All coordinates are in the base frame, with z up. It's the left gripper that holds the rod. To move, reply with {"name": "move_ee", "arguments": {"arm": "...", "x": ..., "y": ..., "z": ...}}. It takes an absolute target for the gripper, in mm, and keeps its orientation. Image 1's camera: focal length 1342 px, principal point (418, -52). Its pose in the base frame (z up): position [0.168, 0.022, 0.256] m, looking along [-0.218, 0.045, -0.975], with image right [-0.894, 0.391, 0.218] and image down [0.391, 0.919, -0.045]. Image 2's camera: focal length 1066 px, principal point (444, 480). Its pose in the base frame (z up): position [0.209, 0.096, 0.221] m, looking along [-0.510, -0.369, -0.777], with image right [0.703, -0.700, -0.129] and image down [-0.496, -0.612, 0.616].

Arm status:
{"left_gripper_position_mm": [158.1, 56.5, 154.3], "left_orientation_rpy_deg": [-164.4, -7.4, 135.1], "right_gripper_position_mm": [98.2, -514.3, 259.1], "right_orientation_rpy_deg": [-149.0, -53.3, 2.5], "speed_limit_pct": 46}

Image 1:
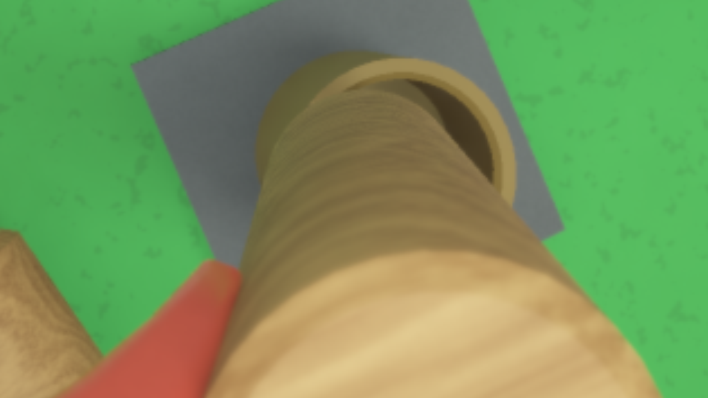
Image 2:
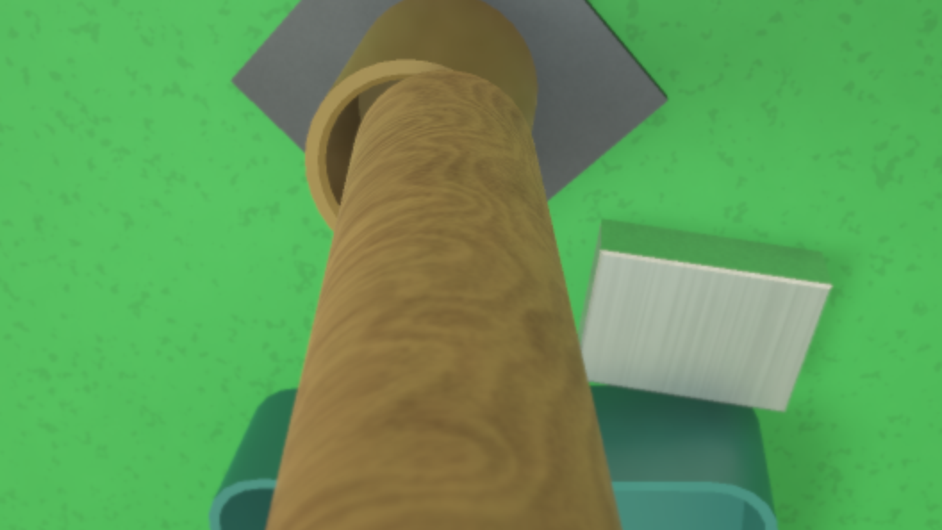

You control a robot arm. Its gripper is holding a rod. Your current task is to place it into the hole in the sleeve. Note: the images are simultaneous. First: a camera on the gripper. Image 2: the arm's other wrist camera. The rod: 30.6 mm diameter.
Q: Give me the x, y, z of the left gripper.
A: [158.1, 56.5, 154.3]

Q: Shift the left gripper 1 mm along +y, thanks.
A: {"name": "move_ee", "arguments": {"arm": "left", "x": 158.1, "y": 57.5, "z": 154.3}}
